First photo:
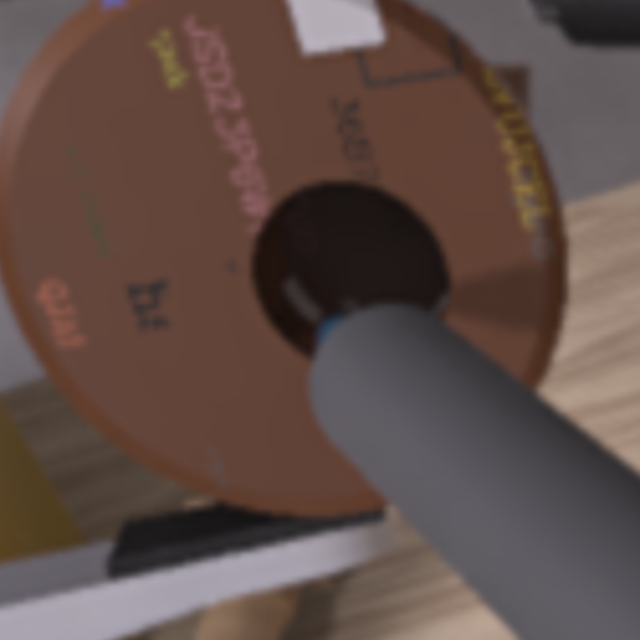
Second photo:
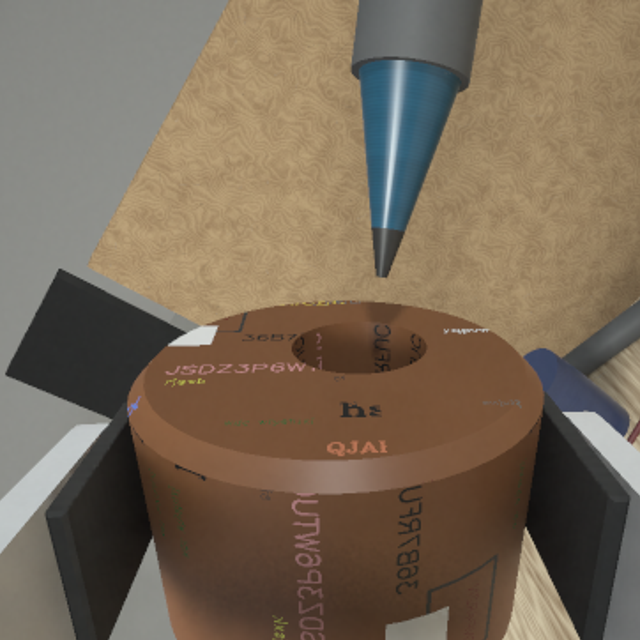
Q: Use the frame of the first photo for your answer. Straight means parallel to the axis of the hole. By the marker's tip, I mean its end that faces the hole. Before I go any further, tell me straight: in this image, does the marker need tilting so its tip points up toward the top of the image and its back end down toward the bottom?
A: No

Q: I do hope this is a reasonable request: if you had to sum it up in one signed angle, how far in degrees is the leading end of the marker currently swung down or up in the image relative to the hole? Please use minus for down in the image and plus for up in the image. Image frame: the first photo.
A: +6°

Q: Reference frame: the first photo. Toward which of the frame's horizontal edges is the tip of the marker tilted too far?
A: Toward the top edge

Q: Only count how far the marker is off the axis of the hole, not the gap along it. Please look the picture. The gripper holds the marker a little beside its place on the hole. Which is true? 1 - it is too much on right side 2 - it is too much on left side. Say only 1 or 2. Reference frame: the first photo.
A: 2

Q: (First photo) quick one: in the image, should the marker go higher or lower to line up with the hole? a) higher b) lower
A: a

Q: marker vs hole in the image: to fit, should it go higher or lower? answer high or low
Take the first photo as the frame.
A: high

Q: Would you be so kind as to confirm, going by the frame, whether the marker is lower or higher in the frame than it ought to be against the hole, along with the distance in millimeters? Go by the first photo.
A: Lower, 3.3 mm

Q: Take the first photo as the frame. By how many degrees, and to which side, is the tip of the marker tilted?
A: 17° to the left

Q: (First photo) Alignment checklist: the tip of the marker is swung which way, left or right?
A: left
